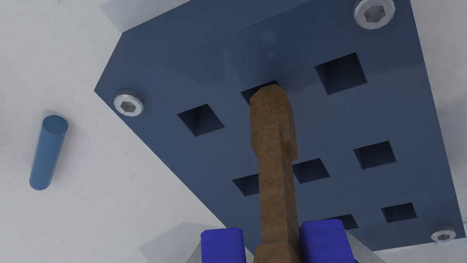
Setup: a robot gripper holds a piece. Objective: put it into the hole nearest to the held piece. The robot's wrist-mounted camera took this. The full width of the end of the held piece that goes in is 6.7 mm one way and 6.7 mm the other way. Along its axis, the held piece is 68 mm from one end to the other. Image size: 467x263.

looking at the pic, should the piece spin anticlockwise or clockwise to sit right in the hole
anticlockwise
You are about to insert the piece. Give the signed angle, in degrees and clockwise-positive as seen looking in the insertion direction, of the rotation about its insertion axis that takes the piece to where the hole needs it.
-9°
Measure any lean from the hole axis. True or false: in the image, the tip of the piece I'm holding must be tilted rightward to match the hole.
True
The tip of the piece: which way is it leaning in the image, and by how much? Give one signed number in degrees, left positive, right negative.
5°
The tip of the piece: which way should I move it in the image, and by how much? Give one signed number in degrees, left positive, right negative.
-5°
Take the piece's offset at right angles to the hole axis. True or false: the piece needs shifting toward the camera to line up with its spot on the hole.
False
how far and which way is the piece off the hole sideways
0.9 mm right
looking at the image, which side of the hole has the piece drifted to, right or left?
right
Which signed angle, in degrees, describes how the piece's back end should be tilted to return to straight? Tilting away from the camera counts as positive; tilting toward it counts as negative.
-9°
